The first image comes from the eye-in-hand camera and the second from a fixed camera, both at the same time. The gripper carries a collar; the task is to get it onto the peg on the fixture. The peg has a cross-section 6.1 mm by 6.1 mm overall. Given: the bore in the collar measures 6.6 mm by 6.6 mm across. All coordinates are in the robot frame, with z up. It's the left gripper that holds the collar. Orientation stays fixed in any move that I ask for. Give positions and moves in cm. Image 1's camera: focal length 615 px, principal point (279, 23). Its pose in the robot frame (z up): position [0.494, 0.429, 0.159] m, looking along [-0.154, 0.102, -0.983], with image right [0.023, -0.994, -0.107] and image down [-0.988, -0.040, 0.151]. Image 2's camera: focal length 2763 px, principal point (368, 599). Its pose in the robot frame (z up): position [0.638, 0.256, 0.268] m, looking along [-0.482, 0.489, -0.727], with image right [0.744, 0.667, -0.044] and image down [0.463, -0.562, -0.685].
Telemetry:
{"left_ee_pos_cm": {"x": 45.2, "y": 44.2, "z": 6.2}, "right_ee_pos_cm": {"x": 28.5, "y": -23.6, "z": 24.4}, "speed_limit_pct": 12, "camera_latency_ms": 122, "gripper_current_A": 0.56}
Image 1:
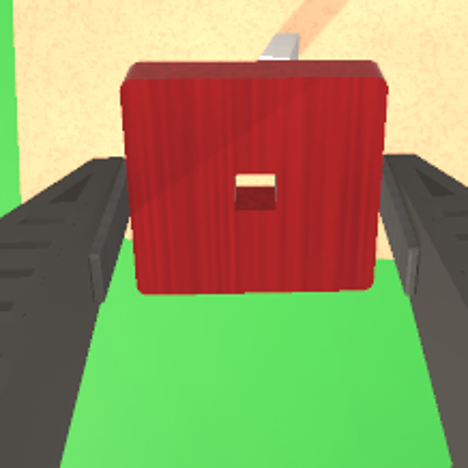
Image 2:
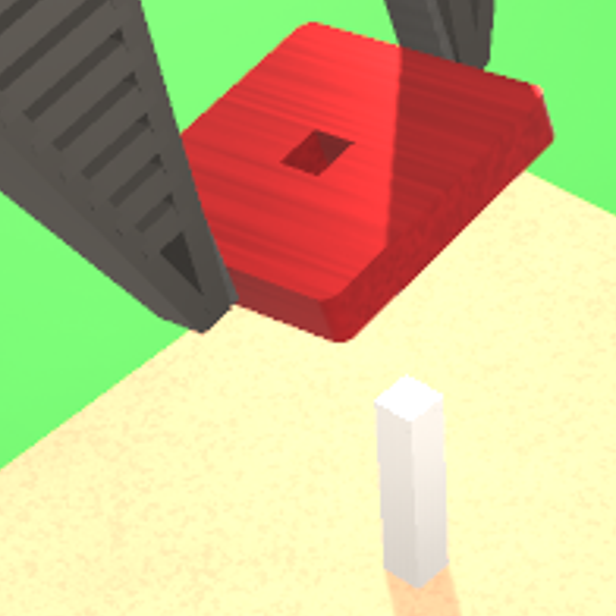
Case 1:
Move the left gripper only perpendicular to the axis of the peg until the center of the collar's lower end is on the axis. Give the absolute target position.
{"x": 46.3, "y": 44.2, "z": 6.2}
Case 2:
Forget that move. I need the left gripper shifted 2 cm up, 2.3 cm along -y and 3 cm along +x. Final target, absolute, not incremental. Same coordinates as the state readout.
{"x": 48.2, "y": 41.9, "z": 8.2}
